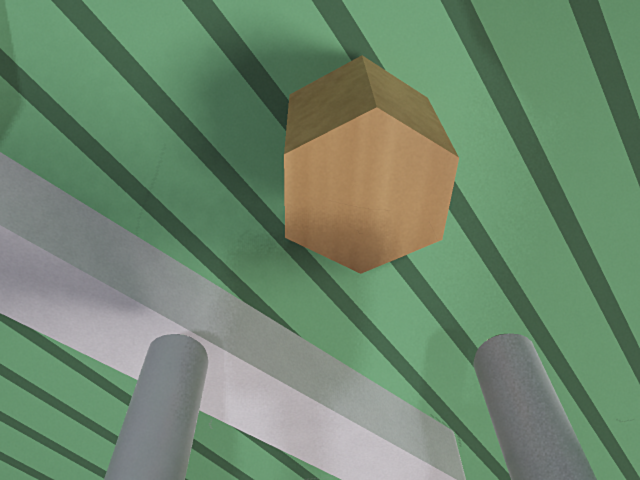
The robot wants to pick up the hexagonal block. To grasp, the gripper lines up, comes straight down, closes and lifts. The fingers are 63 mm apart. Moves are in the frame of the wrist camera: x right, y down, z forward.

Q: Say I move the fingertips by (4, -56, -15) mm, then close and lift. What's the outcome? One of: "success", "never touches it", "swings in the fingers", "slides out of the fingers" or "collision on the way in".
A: slides out of the fingers

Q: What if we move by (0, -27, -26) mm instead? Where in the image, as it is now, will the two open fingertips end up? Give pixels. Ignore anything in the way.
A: (178, 237) and (513, 238)

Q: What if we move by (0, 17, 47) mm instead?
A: (239, 373) and (430, 372)

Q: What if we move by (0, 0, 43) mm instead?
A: (238, 323) and (433, 323)
